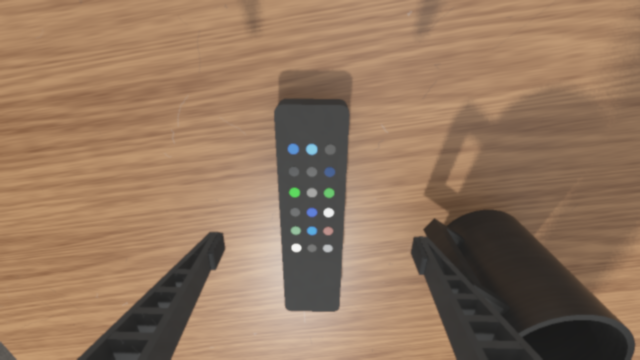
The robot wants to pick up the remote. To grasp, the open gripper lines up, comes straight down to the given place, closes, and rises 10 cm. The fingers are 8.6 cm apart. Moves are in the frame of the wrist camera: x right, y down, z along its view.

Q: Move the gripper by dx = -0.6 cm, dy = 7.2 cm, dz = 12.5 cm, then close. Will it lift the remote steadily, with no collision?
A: Yes.

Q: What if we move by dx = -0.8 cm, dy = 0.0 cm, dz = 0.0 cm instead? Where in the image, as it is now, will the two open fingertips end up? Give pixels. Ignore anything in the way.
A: (207, 240) and (394, 244)

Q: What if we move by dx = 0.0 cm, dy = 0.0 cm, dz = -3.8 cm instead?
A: (191, 262) and (446, 268)

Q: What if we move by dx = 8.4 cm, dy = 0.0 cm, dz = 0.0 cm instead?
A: (406, 240) and (593, 244)

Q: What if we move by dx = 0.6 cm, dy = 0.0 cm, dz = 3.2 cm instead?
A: (252, 229) and (404, 232)
